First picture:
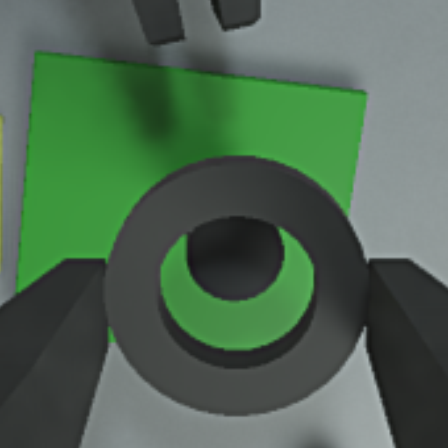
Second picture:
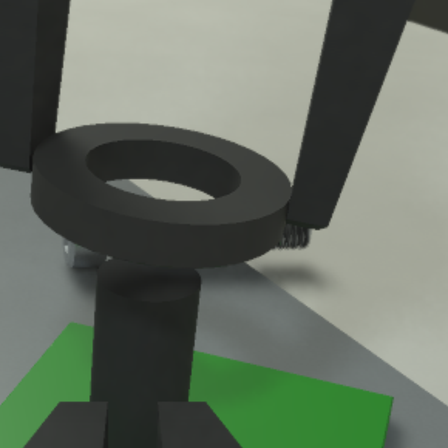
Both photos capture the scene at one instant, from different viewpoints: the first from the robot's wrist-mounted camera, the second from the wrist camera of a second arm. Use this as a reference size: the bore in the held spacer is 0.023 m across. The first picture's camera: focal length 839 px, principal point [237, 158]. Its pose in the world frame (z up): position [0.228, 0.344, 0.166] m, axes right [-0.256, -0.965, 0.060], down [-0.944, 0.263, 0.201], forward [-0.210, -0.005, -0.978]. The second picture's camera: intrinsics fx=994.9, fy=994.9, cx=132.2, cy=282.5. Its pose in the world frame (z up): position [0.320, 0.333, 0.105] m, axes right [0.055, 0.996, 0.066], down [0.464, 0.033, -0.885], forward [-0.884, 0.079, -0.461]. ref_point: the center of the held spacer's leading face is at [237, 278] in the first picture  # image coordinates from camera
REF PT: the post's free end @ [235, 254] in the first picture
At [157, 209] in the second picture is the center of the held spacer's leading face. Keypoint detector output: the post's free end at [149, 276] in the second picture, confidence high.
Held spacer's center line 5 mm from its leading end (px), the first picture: [237, 290]
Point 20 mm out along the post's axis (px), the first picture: [243, 299]
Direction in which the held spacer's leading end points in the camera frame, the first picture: [0.00, -0.20, 0.98]
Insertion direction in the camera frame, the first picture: [-0.06, -0.20, 0.98]
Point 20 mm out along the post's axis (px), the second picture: [159, 154]
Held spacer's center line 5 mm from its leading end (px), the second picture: [161, 178]
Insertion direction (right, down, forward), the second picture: [-0.07, 0.89, 0.46]
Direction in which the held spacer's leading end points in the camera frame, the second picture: [-0.12, 0.87, 0.47]
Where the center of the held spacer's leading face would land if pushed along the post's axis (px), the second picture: [151, 276]
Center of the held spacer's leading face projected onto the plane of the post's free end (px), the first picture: [233, 254]
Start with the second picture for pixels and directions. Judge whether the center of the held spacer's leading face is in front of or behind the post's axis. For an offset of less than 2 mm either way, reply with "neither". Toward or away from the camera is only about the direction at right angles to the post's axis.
neither
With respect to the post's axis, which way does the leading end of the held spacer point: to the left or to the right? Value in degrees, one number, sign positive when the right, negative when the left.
-3
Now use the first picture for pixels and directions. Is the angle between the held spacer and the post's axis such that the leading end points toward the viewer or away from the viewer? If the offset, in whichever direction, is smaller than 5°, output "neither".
neither
